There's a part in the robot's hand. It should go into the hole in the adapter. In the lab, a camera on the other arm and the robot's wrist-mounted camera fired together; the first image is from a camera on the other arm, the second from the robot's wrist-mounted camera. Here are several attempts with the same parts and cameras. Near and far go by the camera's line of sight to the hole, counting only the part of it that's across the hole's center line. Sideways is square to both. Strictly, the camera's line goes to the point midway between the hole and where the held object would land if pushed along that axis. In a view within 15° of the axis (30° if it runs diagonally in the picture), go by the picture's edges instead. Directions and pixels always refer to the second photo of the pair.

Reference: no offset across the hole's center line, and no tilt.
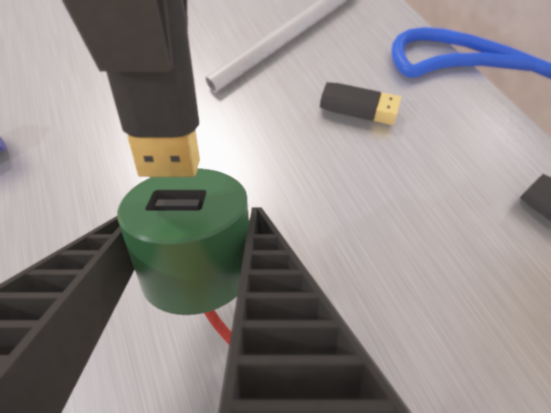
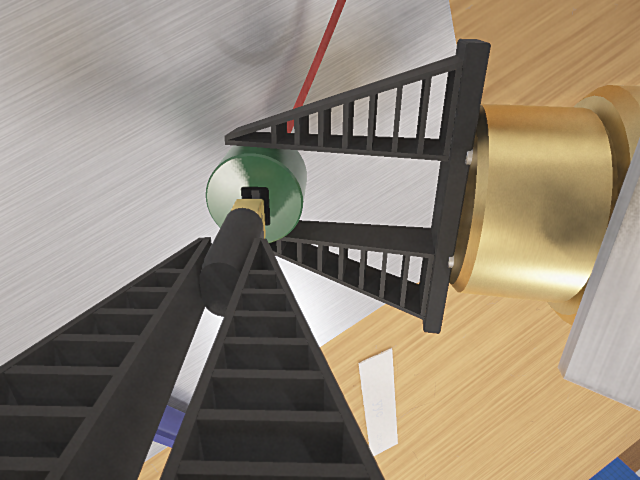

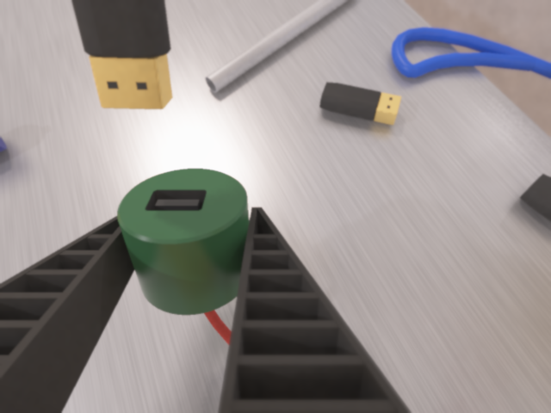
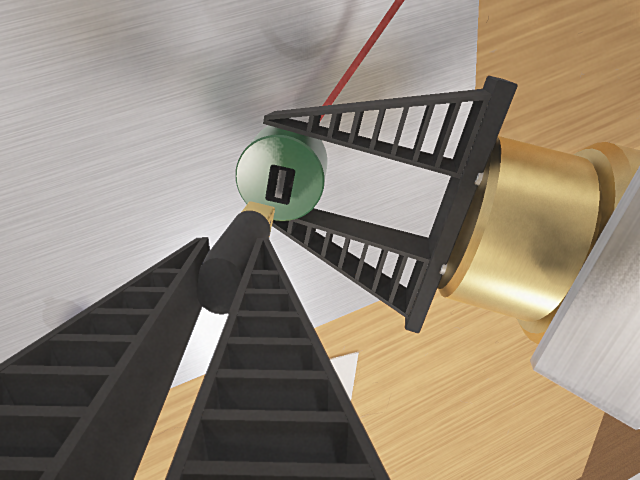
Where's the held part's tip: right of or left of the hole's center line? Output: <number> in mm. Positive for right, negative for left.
-1.2
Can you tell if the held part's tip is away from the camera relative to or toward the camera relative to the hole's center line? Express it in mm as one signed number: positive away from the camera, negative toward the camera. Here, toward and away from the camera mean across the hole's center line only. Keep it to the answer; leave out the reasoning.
5.0
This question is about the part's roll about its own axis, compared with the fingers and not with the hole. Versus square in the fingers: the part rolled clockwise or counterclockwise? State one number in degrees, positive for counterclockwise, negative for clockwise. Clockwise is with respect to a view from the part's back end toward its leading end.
-12
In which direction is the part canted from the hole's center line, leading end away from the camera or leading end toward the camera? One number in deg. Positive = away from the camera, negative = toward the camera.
1
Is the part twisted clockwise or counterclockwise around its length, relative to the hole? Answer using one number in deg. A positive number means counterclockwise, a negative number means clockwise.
0

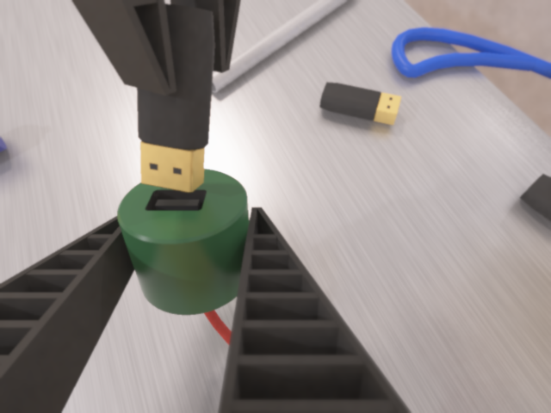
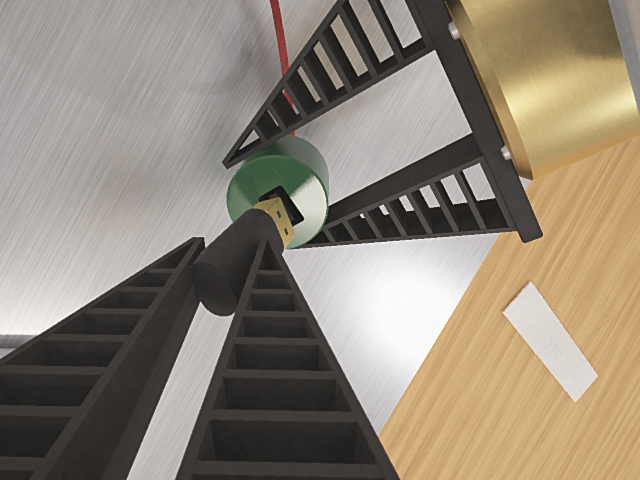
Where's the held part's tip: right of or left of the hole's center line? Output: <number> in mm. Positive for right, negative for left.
-0.7
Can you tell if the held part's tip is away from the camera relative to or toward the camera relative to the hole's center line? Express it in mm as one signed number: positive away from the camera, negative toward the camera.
1.7
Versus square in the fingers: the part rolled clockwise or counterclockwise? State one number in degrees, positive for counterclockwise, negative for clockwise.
21
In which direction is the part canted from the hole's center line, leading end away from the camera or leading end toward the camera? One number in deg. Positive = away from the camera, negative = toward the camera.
-5
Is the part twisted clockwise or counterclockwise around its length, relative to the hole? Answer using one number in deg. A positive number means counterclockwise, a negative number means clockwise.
-11
